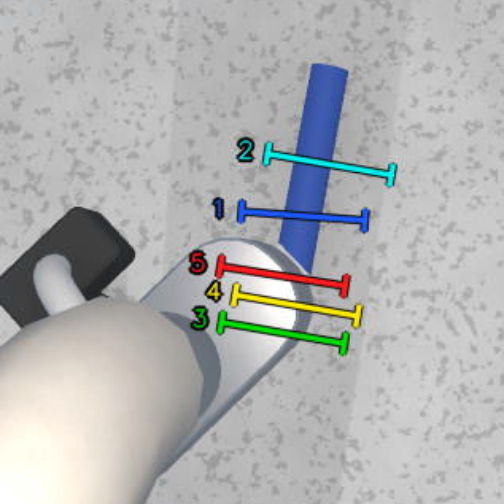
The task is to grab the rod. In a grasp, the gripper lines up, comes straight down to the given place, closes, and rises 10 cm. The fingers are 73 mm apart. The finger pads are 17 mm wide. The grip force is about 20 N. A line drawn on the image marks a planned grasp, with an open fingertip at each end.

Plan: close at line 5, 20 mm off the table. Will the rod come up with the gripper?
No.
